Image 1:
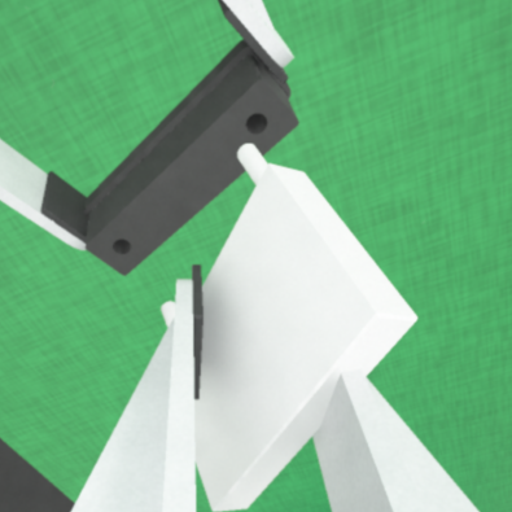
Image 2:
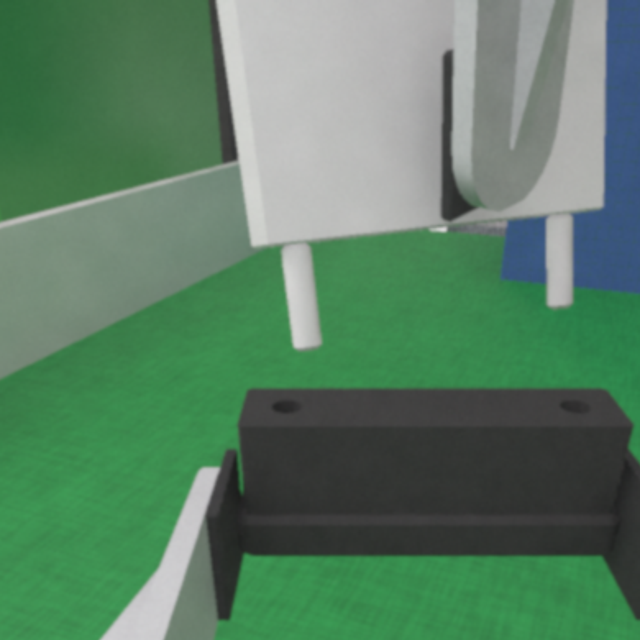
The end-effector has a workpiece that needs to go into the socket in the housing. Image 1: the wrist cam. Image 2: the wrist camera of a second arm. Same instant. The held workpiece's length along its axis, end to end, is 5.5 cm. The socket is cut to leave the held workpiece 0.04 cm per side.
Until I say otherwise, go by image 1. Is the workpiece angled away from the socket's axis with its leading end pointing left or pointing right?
left

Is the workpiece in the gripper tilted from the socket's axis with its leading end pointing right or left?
left

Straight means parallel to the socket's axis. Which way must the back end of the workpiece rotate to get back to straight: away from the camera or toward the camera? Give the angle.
Toward the camera, 6°

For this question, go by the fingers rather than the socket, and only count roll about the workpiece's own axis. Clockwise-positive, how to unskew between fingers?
-22°

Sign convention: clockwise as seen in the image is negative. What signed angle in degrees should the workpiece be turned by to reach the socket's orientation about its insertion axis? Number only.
-23

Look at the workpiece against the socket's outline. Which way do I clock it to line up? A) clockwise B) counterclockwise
A

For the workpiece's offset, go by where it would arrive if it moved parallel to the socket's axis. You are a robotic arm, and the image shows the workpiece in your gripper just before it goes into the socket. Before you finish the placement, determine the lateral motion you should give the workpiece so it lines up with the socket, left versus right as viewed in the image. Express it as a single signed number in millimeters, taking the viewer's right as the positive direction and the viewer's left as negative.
-3.1 mm

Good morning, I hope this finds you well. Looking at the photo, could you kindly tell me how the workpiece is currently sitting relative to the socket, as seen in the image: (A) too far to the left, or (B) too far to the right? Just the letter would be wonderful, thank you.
B

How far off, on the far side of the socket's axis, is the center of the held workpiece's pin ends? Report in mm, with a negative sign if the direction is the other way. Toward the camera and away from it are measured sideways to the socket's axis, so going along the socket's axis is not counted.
7.0

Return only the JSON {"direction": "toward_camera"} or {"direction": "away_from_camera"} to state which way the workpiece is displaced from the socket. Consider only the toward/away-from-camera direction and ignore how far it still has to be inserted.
{"direction": "away_from_camera"}
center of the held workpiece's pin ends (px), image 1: (202, 236)
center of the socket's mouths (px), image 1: (184, 190)
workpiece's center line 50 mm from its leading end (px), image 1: (287, 406)
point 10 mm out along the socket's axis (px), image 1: (186, 212)
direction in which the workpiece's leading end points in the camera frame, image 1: [-0.28, -0.71, 0.64]
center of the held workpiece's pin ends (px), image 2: (442, 327)
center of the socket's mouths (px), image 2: (431, 406)
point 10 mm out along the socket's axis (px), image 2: (435, 346)
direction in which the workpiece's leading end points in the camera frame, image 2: [0.11, 0.94, 0.33]
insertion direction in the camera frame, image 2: [0.00, 0.85, 0.53]
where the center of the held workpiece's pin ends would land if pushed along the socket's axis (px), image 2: (437, 387)
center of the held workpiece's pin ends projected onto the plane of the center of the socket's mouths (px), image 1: (199, 213)

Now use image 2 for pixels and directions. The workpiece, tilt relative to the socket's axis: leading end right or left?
right
